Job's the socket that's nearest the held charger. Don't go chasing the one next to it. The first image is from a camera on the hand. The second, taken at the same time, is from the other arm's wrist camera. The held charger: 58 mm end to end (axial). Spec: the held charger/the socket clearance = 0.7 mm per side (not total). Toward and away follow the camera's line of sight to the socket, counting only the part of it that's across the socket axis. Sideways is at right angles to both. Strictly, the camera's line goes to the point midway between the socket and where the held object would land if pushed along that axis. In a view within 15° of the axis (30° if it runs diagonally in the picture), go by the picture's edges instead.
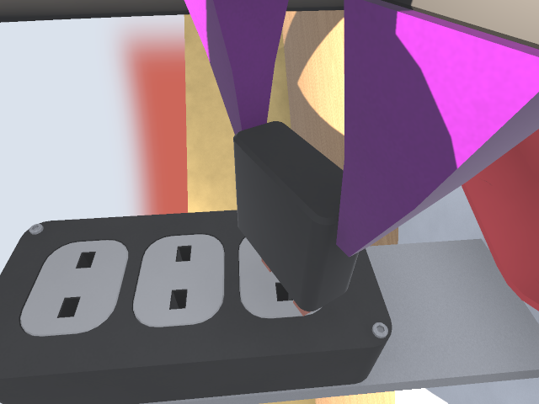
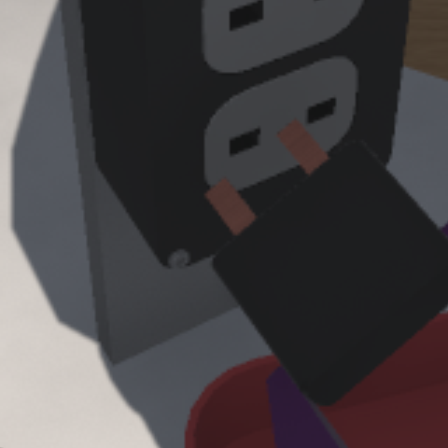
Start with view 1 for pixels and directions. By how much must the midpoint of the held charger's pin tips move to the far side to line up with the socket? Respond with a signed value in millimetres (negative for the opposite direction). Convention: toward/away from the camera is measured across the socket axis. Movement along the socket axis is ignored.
+12
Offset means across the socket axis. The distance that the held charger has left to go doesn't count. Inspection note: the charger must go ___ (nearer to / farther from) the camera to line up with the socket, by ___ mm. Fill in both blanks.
Farther from, 12 mm
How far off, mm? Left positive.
-2 mm
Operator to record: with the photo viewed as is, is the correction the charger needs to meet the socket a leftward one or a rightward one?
Leftward
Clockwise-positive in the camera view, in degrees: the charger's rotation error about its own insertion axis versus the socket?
-27°
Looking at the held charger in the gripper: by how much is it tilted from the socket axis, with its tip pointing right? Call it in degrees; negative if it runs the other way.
-1
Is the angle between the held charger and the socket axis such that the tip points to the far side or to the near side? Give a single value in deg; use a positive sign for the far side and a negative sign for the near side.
-2
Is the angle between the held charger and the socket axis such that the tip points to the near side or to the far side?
near side
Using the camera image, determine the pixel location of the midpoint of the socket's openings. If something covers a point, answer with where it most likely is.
(280, 268)
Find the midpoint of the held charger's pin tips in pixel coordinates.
(285, 285)
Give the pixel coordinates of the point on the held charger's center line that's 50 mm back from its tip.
(295, 184)
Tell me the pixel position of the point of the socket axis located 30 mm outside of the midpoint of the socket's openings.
(283, 219)
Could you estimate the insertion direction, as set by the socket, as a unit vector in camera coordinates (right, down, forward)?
[0.00, 0.72, 0.70]
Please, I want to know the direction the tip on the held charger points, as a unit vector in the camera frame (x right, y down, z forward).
[-0.02, 0.73, 0.68]
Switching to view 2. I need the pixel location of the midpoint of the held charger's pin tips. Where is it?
(252, 158)
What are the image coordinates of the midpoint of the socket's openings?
(283, 126)
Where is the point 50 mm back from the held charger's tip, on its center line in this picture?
(370, 306)
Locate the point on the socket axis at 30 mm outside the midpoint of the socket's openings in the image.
(348, 207)
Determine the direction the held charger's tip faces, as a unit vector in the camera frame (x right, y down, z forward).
[-0.57, -0.59, 0.57]
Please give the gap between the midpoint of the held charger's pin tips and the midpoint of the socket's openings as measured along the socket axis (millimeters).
5 mm
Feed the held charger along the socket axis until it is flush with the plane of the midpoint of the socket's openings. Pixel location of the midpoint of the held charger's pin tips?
(241, 144)
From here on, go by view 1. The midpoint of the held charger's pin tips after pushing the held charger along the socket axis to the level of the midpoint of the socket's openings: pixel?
(284, 293)
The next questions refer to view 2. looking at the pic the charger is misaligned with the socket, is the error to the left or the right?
to the left
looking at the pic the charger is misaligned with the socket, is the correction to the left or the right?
to the right
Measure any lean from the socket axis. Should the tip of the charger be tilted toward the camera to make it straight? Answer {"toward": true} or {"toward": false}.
{"toward": false}
